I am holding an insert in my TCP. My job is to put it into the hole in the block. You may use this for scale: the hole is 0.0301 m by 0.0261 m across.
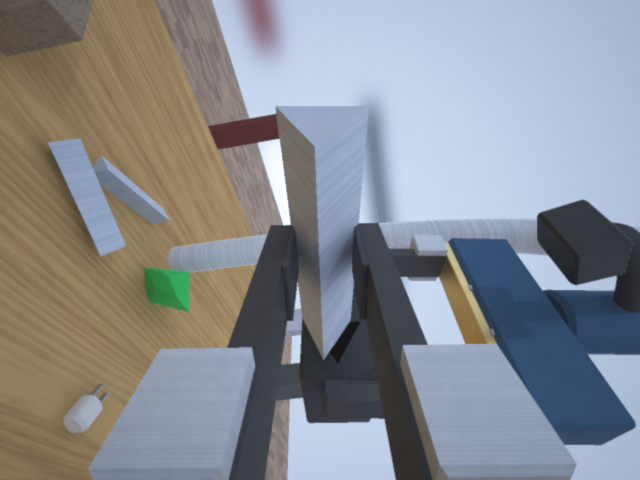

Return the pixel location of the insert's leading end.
(325, 331)
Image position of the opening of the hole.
(336, 334)
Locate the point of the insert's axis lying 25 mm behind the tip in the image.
(324, 307)
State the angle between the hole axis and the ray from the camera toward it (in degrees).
32
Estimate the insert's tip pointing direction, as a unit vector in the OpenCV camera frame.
[0.03, 0.70, 0.71]
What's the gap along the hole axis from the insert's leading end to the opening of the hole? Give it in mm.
3 mm
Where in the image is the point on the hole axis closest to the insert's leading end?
(336, 331)
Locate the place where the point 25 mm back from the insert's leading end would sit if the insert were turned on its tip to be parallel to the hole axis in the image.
(324, 304)
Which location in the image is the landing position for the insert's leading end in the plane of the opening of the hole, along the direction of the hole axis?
(325, 334)
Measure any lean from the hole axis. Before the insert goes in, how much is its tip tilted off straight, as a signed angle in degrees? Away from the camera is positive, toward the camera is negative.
+4°
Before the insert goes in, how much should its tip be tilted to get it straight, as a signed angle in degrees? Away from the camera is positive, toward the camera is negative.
-4°
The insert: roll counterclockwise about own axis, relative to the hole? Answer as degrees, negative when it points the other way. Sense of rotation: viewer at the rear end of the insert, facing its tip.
-4
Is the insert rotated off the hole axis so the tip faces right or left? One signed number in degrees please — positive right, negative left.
-1
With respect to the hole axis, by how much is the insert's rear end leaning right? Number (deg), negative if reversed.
+1
